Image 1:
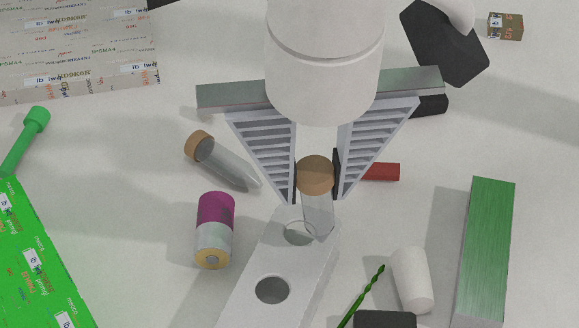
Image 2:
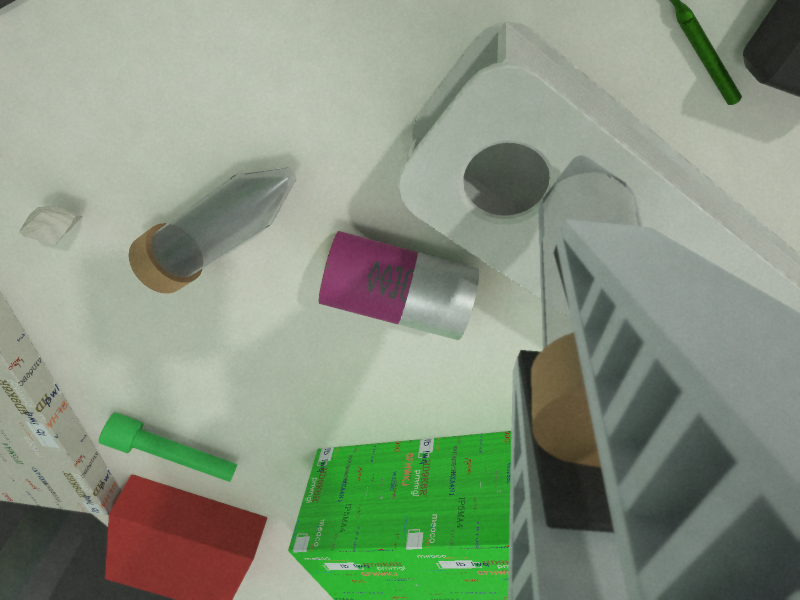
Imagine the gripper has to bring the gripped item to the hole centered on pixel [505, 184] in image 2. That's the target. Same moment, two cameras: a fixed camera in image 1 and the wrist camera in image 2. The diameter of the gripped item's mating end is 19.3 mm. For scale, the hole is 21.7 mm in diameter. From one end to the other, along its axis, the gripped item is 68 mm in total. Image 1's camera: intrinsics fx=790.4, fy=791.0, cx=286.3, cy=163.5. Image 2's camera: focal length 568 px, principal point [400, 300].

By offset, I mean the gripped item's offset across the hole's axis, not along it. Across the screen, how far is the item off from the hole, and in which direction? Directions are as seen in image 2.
17.5 mm to the right
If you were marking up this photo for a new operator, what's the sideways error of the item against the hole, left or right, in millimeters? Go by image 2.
Right, 17.5 mm
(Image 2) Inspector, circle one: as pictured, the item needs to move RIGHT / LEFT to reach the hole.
Left
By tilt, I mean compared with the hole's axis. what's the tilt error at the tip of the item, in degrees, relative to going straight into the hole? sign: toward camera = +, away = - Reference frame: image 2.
+5°
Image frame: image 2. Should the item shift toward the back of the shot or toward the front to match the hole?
Toward the back
